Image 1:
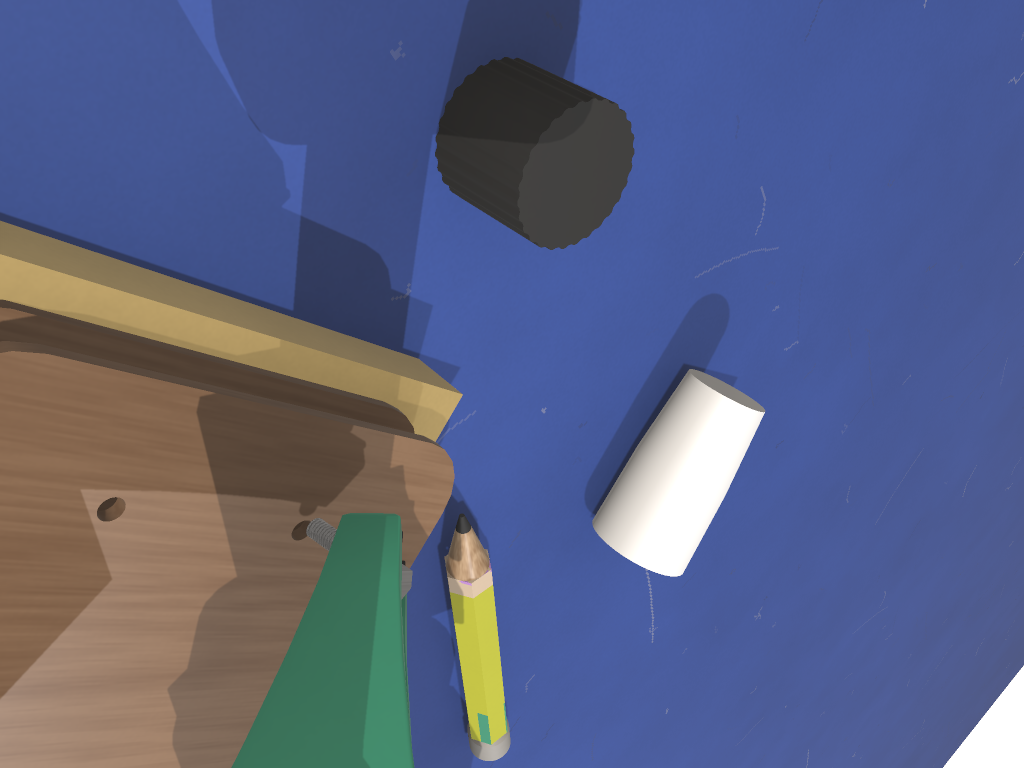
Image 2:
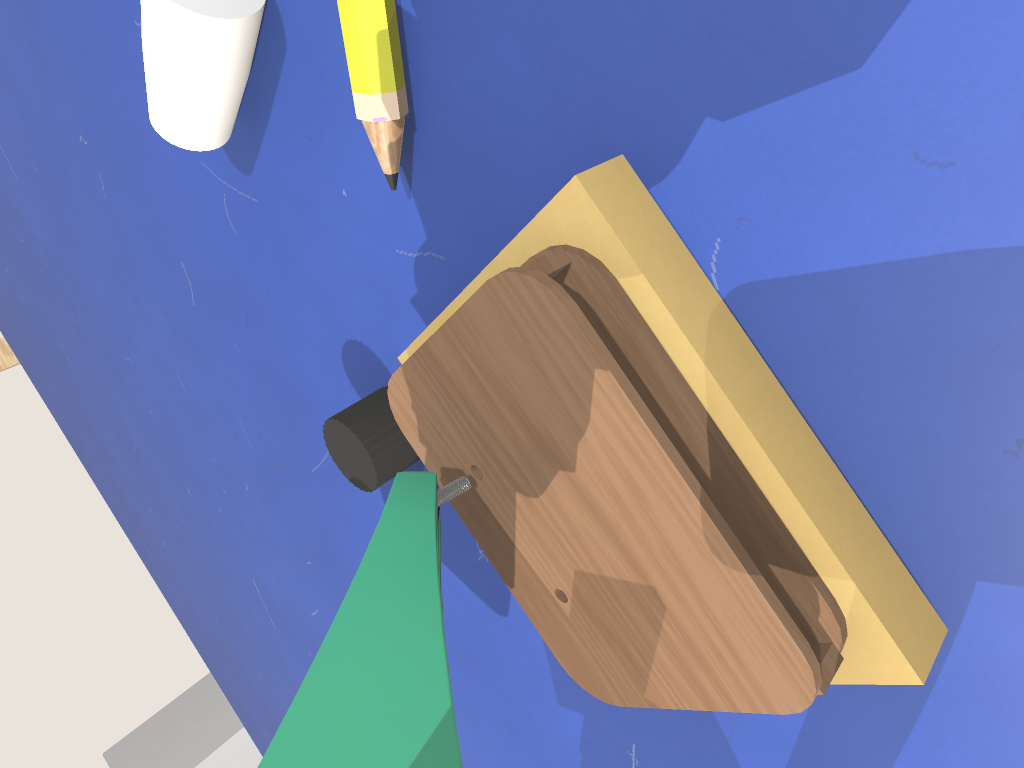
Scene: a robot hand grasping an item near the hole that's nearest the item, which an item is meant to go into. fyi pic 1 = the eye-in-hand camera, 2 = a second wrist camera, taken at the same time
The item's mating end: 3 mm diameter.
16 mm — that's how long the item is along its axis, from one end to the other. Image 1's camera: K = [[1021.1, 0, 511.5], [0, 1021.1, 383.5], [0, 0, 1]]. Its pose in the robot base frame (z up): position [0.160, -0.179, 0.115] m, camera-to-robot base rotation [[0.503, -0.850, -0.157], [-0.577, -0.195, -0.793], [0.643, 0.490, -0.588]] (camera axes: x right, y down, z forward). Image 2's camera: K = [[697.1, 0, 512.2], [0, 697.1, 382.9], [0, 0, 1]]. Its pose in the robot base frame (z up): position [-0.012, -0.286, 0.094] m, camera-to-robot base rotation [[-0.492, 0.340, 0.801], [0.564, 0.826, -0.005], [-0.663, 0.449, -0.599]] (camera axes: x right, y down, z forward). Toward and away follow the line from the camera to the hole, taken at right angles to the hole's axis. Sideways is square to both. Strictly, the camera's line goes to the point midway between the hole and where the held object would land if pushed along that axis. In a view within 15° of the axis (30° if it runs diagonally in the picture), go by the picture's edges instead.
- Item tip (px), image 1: [314, 527]
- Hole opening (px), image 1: [302, 530]
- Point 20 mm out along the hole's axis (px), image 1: [386, 622]
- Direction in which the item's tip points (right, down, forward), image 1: [-0.76, -0.41, 0.50]
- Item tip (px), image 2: [466, 482]
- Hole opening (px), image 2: [477, 472]
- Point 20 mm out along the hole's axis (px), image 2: [399, 531]
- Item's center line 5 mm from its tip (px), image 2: [445, 494]
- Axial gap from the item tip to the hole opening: 2 mm
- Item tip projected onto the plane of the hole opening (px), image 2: [474, 476]
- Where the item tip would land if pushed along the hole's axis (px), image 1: [306, 518]
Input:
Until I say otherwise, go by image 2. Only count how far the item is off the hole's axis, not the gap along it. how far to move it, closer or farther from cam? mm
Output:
closer, 2 mm
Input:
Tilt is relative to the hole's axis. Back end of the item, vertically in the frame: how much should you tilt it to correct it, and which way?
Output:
7°, down
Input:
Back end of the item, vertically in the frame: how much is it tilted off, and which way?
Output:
7°, up
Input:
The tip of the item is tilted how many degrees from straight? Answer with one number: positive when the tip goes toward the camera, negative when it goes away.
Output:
+6°
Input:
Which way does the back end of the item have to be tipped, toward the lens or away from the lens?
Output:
Toward the lens
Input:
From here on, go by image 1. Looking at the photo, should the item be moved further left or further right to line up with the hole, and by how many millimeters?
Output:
Further left, 1 mm
